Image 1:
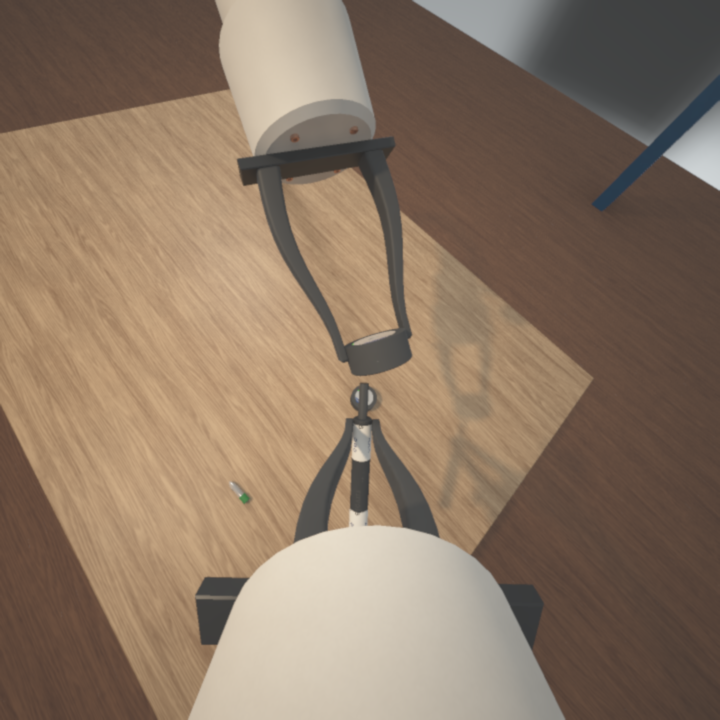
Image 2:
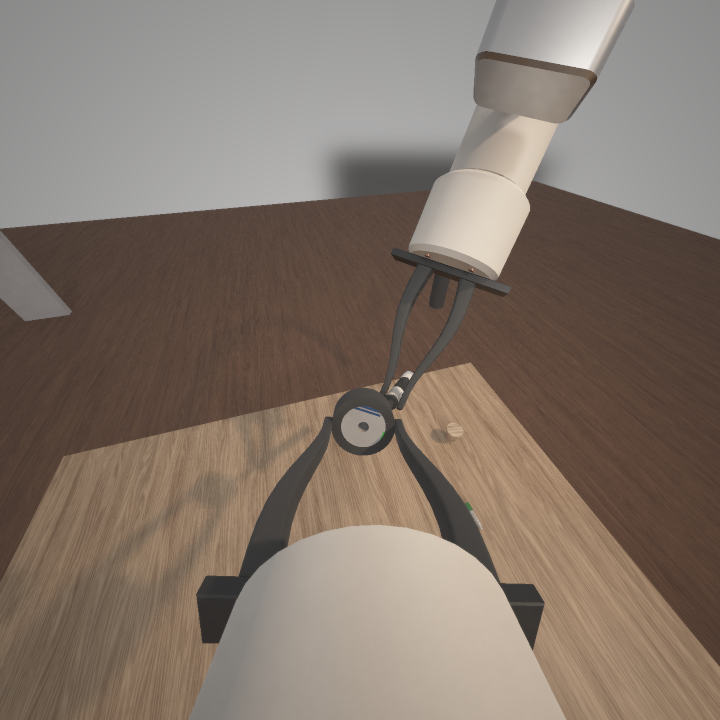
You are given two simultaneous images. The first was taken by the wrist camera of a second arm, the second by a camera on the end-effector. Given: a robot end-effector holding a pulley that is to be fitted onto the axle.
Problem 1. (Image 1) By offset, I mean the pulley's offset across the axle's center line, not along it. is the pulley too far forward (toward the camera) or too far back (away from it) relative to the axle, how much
too far back, 3 mm

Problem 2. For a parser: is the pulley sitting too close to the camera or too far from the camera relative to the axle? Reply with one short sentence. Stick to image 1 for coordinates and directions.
It is too far from the camera.

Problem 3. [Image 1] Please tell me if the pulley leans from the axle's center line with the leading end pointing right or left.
Right

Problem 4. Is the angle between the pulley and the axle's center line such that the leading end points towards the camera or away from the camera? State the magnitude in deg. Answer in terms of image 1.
Away, 7°

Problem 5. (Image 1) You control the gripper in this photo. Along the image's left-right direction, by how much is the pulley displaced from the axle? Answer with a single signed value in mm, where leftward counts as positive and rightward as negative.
-12 mm

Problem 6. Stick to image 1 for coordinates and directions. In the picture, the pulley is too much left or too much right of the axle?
Too much right
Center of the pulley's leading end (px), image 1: (381, 364)
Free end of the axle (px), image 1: (364, 383)
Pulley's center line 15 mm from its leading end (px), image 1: (375, 344)
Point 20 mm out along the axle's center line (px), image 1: (365, 354)
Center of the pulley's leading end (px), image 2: (362, 415)
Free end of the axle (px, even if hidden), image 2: (382, 413)
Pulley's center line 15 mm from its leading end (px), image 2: (363, 424)
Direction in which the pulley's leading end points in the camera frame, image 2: [-0.01, -0.23, 0.97]
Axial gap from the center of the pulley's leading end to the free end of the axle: 13 mm
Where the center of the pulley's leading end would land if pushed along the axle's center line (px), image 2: (368, 408)
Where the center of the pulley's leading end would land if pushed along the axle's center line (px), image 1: (380, 383)
